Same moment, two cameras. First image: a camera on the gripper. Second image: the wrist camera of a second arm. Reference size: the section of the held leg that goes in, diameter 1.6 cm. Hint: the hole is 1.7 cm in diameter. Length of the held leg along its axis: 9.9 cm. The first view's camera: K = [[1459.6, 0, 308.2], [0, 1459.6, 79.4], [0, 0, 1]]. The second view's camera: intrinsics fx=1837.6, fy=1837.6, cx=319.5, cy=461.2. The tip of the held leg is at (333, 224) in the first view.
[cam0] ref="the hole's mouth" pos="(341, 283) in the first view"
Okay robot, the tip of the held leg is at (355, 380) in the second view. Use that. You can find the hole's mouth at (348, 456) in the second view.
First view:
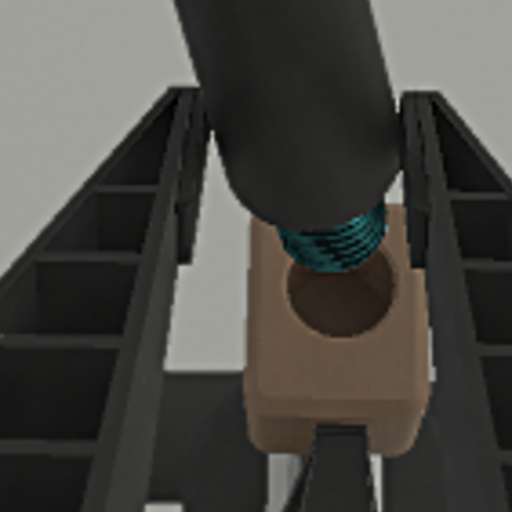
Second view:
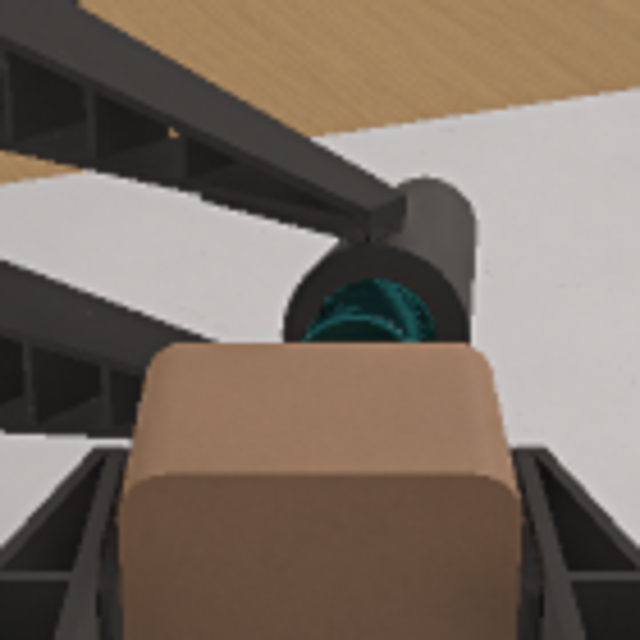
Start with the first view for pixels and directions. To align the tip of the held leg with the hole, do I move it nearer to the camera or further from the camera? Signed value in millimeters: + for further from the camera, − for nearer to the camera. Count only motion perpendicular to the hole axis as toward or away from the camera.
-1
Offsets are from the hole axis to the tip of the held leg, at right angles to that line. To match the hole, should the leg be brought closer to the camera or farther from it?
Closer
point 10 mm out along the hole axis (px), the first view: (343, 263)
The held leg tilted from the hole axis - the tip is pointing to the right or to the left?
right
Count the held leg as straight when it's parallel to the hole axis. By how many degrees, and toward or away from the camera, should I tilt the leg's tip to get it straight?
7 degrees, away from the camera.
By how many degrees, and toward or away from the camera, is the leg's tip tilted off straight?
7 degrees, toward the camera.
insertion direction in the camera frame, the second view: [0.00, 0.45, -0.90]
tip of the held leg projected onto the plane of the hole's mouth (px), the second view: (359, 471)
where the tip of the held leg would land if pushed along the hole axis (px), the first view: (329, 275)
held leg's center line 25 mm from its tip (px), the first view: (308, 134)
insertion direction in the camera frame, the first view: [-0.01, 0.43, 0.90]
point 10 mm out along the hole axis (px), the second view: (347, 415)
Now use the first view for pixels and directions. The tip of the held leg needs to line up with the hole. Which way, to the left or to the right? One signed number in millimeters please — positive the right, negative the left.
+2
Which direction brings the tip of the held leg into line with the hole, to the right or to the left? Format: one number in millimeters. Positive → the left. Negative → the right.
-2
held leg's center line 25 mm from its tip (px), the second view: (378, 331)
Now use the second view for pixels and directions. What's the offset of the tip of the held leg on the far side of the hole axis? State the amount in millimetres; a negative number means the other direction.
+2
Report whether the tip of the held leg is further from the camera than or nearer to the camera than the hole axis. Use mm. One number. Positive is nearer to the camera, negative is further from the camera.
-2
